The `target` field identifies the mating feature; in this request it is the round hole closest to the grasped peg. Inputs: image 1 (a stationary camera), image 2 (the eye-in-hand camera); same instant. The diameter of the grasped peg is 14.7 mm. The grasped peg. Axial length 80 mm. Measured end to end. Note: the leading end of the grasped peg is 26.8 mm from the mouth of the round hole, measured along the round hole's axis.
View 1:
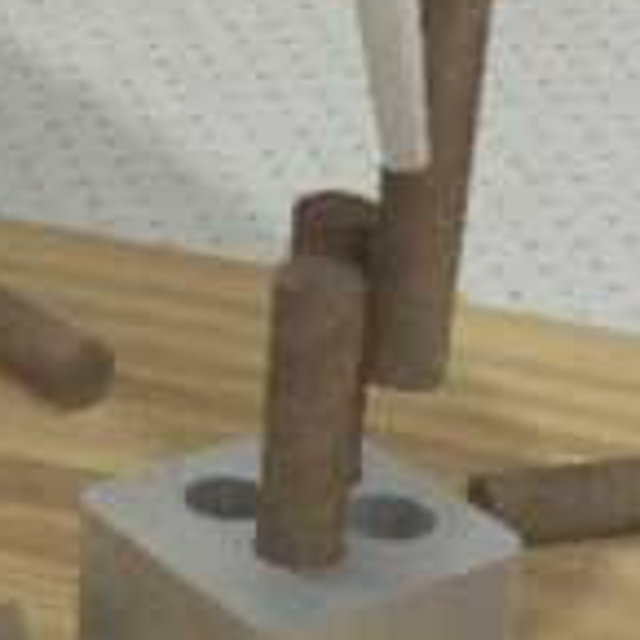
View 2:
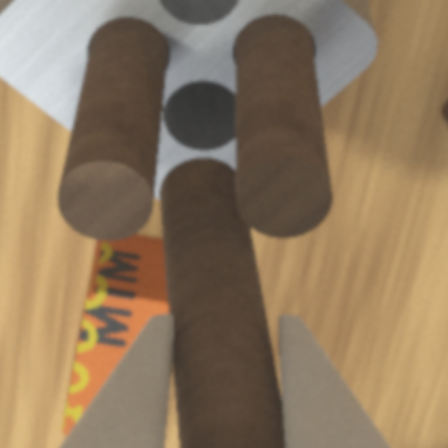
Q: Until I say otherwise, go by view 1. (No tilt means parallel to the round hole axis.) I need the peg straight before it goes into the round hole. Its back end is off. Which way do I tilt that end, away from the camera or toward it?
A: Toward the camera.

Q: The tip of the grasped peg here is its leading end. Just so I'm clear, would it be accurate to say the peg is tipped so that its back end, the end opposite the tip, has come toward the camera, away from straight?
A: No

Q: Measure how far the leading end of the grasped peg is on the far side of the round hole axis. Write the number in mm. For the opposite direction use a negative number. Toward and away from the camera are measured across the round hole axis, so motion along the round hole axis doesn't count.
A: 0.2

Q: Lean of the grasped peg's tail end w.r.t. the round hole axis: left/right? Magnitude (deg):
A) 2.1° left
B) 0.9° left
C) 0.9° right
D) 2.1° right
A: D

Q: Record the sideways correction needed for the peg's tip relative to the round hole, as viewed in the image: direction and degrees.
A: Right, 2.1°
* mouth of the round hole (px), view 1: [389, 517]
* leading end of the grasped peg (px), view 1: [400, 375]
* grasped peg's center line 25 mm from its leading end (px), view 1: [418, 234]
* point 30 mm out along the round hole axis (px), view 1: [402, 359]
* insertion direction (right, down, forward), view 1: [-0.02, 0.92, 0.40]
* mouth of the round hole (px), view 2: [203, 116]
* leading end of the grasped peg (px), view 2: [201, 192]
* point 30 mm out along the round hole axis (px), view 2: [200, 202]
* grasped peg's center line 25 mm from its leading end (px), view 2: [213, 283]
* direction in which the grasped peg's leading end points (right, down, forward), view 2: [-0.09, -0.53, 0.84]
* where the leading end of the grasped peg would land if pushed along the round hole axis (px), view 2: [204, 116]
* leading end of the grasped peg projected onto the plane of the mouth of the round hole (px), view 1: [389, 517]

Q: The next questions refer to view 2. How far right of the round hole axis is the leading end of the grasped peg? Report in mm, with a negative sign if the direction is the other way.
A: 0.1

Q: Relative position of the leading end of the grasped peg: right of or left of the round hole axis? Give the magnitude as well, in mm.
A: right, 0.1 mm
